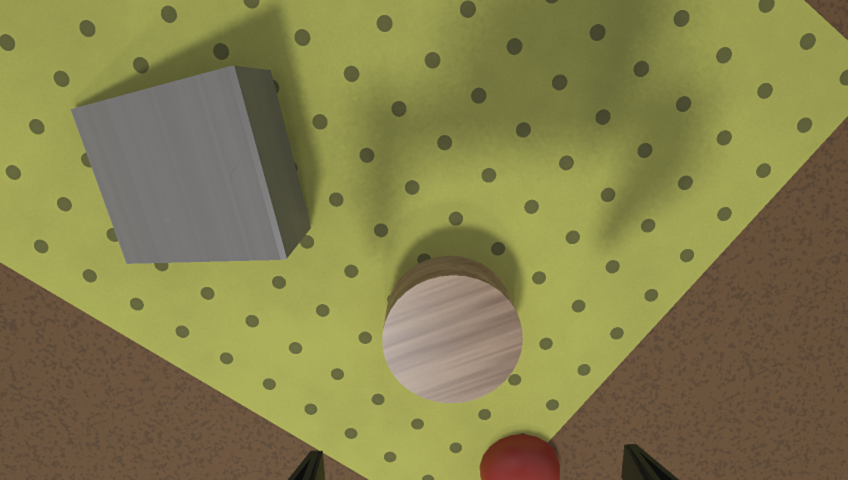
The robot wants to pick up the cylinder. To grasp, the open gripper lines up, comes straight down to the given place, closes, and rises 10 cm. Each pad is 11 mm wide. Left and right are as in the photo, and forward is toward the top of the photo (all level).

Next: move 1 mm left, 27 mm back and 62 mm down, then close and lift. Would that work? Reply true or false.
false

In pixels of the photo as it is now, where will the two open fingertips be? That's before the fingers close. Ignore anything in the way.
(353, 418) and (557, 414)
